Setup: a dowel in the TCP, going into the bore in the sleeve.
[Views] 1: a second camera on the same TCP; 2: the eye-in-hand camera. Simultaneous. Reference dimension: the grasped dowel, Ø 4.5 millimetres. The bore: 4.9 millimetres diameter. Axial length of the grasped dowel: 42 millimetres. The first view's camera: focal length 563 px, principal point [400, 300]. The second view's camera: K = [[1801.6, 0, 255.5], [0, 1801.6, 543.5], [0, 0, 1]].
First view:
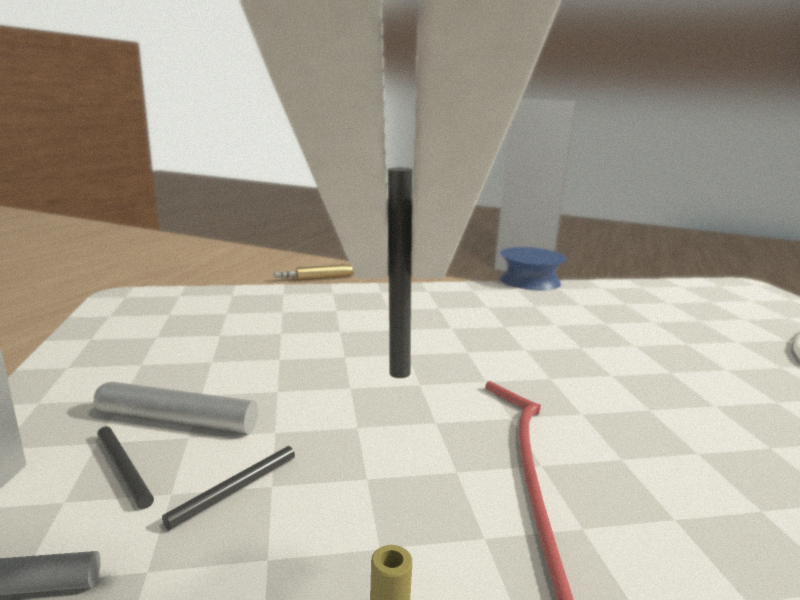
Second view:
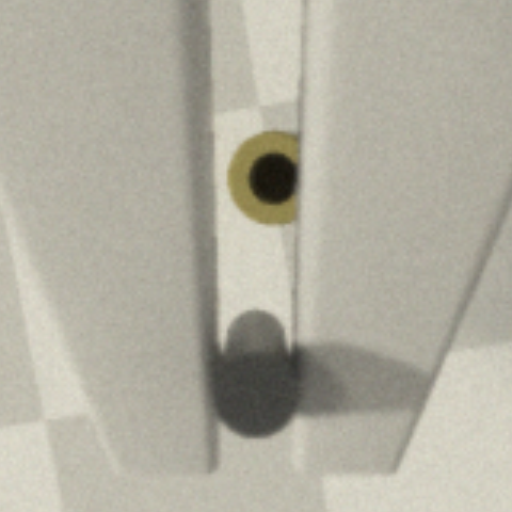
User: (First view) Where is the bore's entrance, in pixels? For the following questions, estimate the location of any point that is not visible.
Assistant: [392, 558]
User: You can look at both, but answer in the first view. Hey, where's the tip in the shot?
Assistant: [399, 373]
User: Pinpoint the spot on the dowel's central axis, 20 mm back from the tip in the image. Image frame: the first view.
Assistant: [399, 282]
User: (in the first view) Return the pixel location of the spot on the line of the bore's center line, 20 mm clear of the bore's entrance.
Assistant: [395, 480]
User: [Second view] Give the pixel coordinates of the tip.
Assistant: [256, 339]
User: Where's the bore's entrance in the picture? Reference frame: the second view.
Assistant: [274, 178]
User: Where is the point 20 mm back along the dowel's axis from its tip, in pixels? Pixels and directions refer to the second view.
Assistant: [256, 361]
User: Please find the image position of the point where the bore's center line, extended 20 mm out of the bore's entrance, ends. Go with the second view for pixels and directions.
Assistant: [266, 181]
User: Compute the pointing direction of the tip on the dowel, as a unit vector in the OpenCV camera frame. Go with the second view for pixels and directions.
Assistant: [0.00, -0.18, 0.98]
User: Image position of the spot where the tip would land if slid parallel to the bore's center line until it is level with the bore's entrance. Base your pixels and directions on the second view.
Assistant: [272, 300]
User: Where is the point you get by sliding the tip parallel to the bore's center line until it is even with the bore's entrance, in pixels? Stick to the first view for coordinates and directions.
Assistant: [393, 520]
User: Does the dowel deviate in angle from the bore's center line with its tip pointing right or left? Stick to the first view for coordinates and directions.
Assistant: right
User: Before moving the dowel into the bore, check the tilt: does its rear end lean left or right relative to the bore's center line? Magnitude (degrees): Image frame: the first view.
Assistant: 2° left
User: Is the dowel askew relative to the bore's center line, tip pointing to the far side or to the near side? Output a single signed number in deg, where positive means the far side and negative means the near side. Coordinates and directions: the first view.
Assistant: 2
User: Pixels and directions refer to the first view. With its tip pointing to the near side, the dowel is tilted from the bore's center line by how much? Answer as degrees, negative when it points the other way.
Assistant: -2
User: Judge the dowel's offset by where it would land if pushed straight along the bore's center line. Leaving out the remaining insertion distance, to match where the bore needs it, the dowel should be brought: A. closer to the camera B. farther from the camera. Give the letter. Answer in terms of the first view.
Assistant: A
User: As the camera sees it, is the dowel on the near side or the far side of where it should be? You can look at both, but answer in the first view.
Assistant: the far side
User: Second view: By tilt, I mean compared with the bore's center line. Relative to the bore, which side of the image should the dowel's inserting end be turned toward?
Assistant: Right
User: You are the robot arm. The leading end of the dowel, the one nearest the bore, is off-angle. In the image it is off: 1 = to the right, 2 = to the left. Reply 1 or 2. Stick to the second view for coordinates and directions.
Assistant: 2
